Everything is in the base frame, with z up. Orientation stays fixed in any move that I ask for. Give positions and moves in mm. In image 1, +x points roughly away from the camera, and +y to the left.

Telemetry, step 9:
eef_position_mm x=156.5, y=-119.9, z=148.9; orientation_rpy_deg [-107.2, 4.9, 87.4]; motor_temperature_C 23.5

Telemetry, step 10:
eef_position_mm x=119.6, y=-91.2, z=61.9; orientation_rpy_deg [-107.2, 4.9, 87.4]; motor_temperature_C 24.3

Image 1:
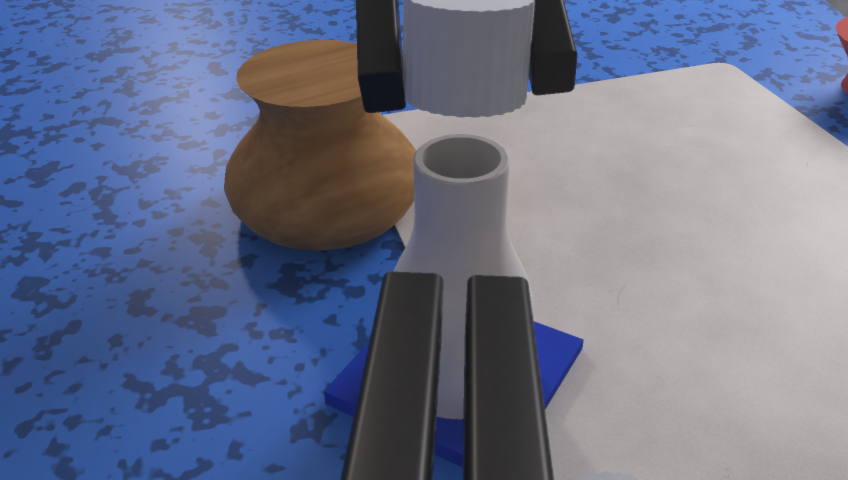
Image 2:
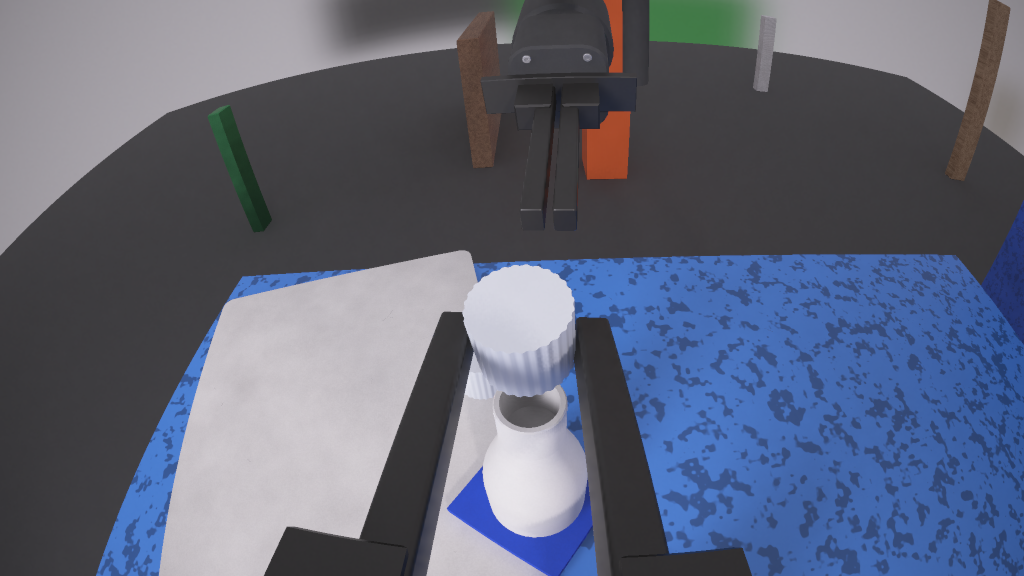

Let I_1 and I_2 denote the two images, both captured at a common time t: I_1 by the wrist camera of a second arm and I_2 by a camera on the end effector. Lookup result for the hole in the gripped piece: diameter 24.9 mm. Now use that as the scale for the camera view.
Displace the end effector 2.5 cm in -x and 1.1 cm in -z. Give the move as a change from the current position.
x=-25.0, y=0.0, z=-11.0

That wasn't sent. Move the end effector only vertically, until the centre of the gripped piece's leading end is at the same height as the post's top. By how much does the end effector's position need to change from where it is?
x=0.0, y=0.0, z=-19.0

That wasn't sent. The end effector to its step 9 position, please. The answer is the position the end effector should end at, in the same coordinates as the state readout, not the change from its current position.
x=156.5, y=-119.9, z=148.9
